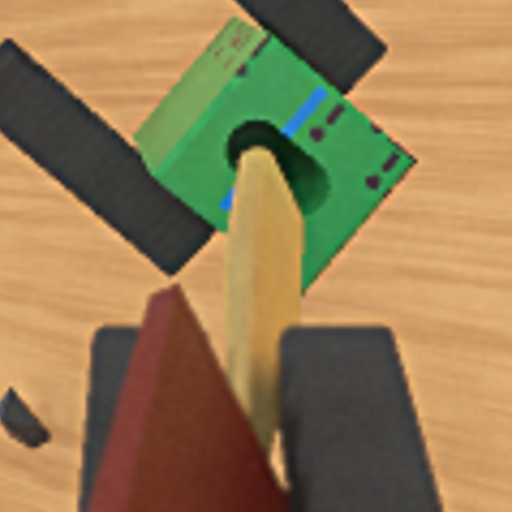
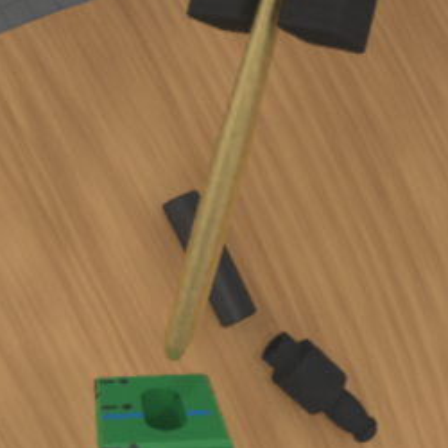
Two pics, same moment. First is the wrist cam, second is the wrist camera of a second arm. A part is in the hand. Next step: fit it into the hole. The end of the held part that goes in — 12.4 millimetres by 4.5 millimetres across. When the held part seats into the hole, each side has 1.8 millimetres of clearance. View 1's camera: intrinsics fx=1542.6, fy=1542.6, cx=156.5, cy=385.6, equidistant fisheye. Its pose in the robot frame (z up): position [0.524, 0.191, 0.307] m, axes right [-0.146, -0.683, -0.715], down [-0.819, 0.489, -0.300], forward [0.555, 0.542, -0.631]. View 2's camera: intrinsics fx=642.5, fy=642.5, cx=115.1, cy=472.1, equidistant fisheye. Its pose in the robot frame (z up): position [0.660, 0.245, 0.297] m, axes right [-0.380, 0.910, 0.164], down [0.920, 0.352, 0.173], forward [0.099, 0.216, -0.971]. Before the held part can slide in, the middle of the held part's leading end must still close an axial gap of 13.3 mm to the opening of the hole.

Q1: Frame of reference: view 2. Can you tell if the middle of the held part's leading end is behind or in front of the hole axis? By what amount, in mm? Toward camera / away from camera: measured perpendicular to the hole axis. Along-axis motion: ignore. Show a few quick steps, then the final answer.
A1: View 2: leading end at [176, 351], hole at [163, 408]
View 1: leading end at [271, 184], hole at [278, 168]
Let g be the gap along the axis, d the offset away from view 2's camera, and s the offset to the right in view 2
s ≈ 2.1 mm
In view 2 it looks 10.2 mm out along the axis: 0.85 g + 0.52 d - 0.01 s = 10.2
In view 1 it looks 0.9 mm out along the axis: 0.23 g + 0.97 d - 0.05 s = 0.9
Solving: g = 13.3 mm, d = -2.1 mm
Answer: 2.1 mm in front
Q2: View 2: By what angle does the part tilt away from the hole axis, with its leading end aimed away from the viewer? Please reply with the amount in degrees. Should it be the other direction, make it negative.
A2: +2
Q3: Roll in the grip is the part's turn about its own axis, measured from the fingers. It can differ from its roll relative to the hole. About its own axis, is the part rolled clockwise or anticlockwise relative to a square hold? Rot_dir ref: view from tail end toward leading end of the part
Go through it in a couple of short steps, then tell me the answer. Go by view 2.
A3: Across its leading end, its midline runs from [169, 349] to [183, 354]
Square in the fingers, that would run from [170, 348] to [181, 355]
So it's rolled about 26° anticlockwise
Answer: Anticlockwise
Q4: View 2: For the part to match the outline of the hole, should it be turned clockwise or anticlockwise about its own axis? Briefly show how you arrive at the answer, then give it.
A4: Across its leading end, its midline runs from [169, 349] to [183, 354]
Matched to the hole, that would run from [169, 350] to [183, 352]
So it's rolled about 24° clockwise
Answer: Anticlockwise
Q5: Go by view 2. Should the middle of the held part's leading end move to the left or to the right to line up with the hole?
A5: Left
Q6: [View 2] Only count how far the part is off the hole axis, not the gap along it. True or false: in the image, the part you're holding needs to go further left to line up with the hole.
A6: True
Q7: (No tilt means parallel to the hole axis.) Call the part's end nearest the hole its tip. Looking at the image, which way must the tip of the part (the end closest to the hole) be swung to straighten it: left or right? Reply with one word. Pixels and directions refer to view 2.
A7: right
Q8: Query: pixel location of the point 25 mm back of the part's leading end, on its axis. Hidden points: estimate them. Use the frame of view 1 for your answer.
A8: [265, 250]
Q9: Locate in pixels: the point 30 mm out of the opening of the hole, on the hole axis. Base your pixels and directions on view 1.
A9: [321, 212]
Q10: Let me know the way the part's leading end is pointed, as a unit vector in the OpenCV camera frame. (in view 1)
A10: [0.10, -0.41, 0.91]
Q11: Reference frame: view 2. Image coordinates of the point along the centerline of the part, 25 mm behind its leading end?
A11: [212, 222]
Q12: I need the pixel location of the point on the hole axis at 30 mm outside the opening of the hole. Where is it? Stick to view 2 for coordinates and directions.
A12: [166, 259]
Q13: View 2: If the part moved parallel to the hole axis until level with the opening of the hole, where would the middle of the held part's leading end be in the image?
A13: [174, 414]
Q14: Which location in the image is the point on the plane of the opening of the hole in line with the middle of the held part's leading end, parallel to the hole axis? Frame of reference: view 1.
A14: [255, 167]
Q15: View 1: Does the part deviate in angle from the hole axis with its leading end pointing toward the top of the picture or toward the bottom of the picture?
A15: Up
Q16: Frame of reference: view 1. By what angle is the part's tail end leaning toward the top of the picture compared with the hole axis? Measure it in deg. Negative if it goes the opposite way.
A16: -7
